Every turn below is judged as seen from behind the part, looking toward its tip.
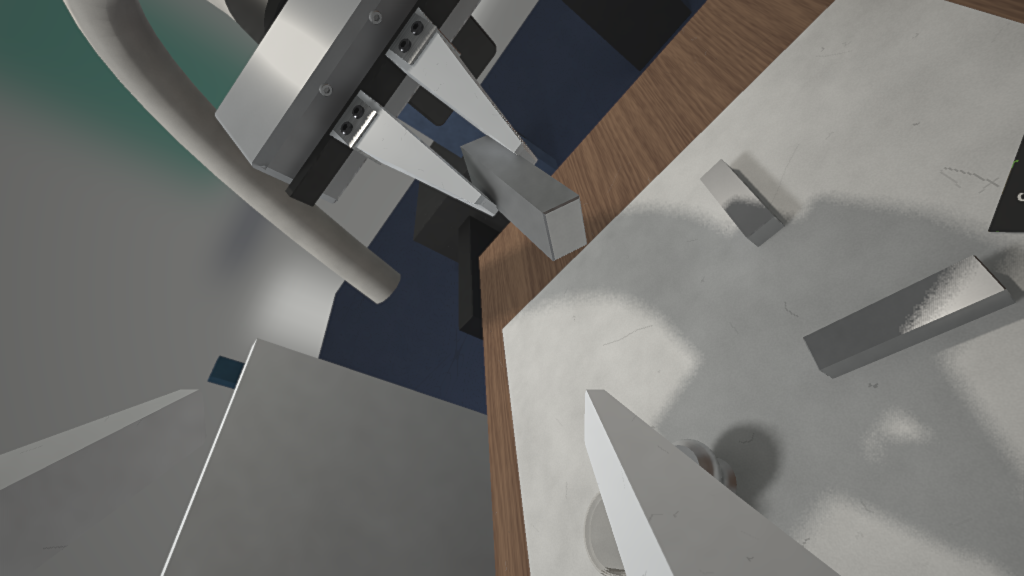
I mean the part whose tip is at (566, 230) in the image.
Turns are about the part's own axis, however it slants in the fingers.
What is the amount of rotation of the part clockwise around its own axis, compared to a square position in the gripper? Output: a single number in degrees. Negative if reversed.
-32
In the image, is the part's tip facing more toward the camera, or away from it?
Toward
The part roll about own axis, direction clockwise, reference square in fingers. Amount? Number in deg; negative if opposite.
-32
